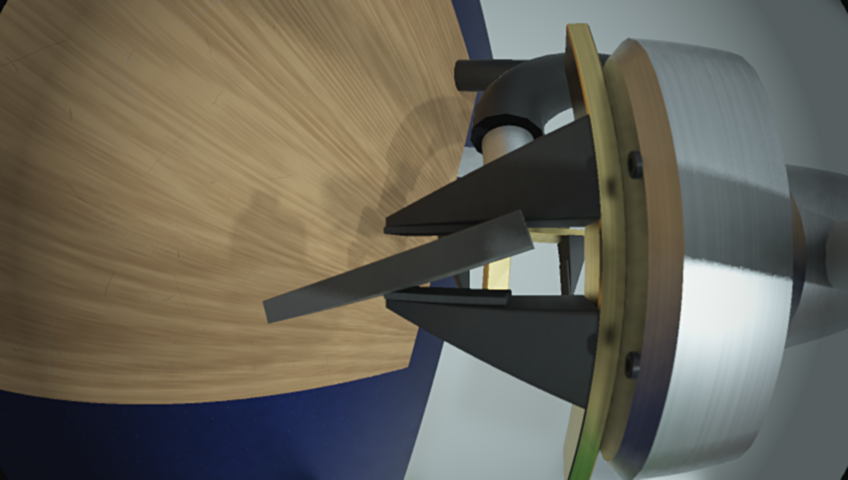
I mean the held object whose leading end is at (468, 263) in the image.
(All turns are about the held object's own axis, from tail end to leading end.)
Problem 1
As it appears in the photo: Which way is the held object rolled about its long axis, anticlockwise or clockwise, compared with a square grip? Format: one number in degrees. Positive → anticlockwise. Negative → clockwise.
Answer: +18
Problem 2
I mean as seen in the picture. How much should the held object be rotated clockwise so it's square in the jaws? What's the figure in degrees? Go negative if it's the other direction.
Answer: +18
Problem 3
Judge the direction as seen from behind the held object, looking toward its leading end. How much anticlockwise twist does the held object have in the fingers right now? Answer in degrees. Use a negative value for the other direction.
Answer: +18
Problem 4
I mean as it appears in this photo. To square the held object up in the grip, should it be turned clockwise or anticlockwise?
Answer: Clockwise
